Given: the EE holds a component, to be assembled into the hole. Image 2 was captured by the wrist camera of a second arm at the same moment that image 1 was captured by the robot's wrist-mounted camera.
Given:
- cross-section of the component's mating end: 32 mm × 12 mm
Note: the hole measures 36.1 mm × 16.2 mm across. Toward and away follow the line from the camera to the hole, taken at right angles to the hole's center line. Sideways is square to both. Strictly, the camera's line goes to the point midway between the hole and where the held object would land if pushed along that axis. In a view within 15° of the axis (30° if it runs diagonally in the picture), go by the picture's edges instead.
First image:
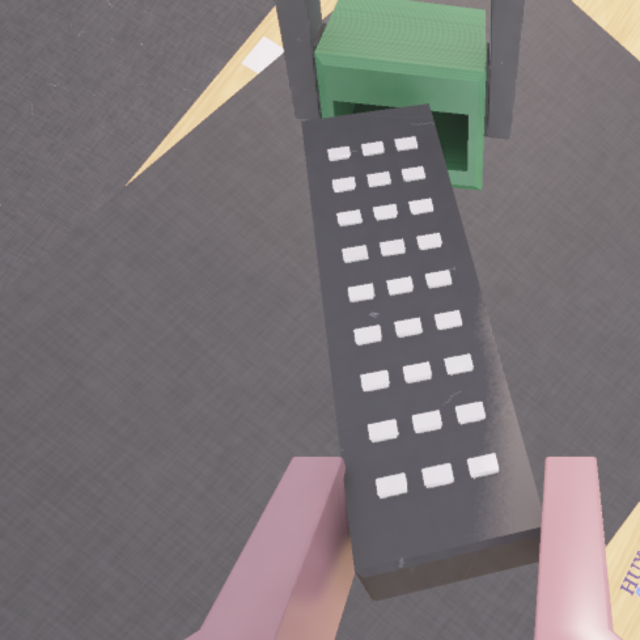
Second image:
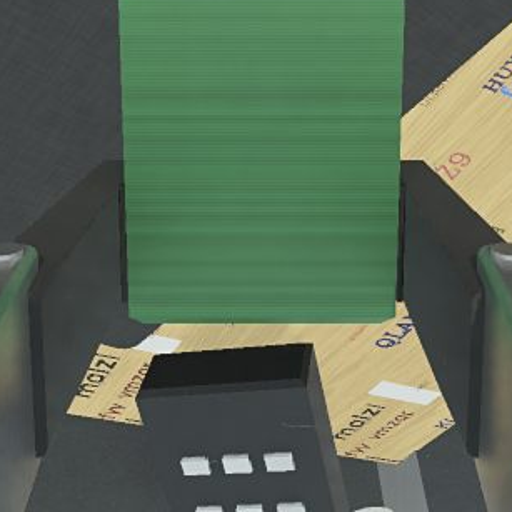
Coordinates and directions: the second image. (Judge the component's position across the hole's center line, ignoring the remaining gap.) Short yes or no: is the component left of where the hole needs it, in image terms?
Yes
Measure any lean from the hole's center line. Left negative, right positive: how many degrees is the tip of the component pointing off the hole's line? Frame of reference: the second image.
-12°
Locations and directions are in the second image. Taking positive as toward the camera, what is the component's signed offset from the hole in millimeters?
+6.2 mm
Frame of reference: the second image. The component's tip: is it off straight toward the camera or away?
Toward, by 9°.
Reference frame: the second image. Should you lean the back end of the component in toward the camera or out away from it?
toward
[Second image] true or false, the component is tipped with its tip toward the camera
true
